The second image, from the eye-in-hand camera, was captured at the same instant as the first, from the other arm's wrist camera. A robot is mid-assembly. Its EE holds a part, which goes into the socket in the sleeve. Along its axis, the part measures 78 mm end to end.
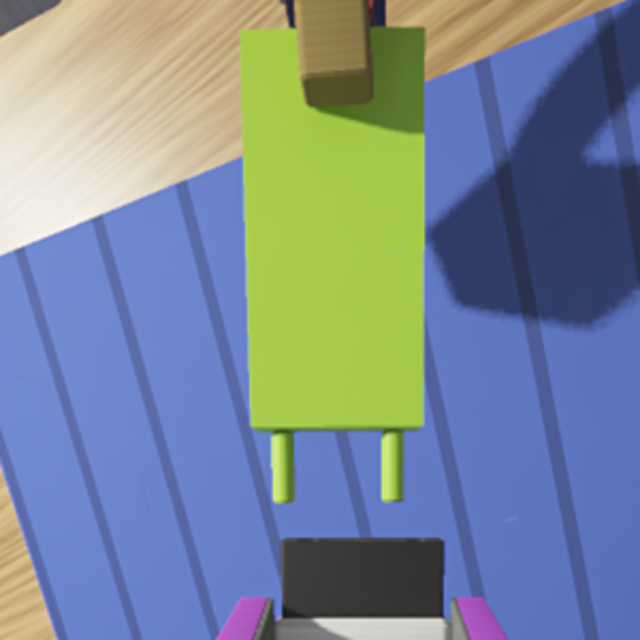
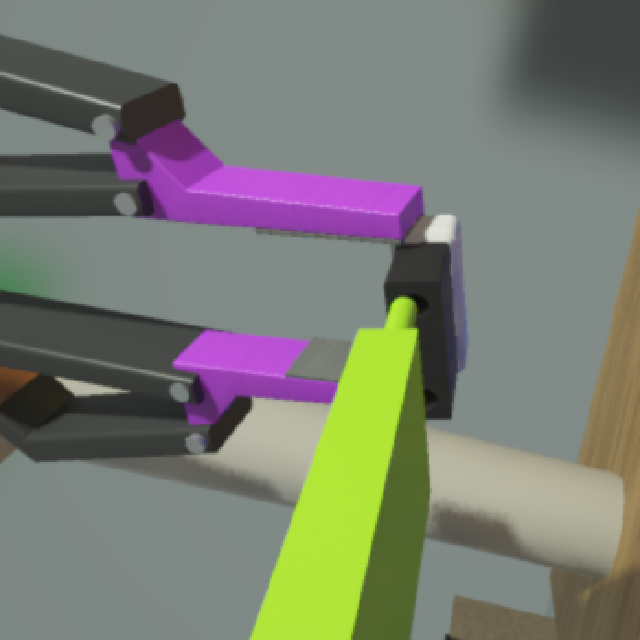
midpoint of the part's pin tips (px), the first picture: (338, 502)
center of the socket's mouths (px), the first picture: (362, 539)
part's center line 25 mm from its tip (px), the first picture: (337, 363)
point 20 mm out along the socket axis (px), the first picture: (362, 430)
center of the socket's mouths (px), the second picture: (419, 354)
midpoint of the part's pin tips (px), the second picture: (409, 358)
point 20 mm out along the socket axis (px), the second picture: (402, 436)
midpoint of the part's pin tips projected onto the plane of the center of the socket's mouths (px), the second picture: (414, 334)
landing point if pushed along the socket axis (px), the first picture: (338, 539)
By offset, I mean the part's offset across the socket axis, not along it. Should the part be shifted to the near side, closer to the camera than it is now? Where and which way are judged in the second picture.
No
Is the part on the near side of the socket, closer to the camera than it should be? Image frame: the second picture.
Yes
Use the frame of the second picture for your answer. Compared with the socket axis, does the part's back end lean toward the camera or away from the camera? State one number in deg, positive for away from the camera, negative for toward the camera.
0
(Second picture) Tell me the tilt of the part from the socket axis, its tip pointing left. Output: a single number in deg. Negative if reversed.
0
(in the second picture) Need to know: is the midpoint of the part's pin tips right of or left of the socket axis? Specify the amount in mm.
1.5 mm left
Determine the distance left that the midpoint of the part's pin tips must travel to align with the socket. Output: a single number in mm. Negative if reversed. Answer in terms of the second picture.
-1.5
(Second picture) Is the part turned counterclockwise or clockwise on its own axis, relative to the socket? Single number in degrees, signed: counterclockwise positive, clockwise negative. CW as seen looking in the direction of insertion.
-1
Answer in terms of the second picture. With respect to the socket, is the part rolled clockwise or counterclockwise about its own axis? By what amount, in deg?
1° clockwise
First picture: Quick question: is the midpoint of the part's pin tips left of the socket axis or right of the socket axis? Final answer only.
left
